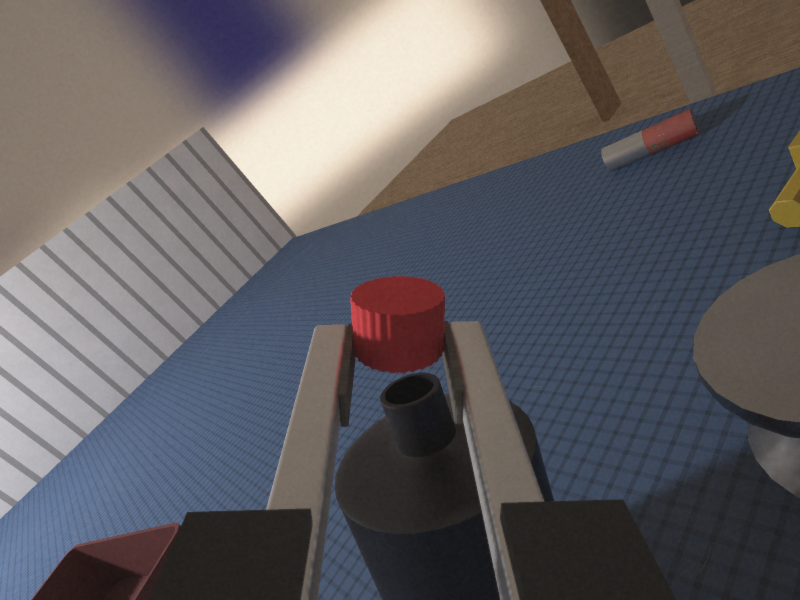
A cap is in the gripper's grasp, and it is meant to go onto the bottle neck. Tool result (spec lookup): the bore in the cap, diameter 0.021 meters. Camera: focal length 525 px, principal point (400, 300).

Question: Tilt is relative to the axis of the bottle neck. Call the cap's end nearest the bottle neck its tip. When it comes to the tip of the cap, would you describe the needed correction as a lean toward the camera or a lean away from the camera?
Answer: Toward
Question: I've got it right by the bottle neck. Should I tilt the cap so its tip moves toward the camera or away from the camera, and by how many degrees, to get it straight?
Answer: Tip toward the camera, 8°
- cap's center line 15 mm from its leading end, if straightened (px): (381, 300)
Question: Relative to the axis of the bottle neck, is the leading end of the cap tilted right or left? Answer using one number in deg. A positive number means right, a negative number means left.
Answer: -16
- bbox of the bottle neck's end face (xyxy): [379, 371, 439, 407]
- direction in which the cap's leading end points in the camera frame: [0.02, 0.91, 0.42]
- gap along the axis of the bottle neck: 17 mm
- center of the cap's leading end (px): (398, 348)
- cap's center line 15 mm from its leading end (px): (397, 299)
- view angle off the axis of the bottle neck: 62°
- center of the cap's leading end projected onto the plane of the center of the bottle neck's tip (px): (417, 399)
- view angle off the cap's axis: 60°
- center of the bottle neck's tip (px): (409, 389)
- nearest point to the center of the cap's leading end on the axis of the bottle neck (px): (391, 340)
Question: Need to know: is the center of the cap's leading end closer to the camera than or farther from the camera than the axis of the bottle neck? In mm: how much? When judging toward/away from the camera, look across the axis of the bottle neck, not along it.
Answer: closer, 7 mm
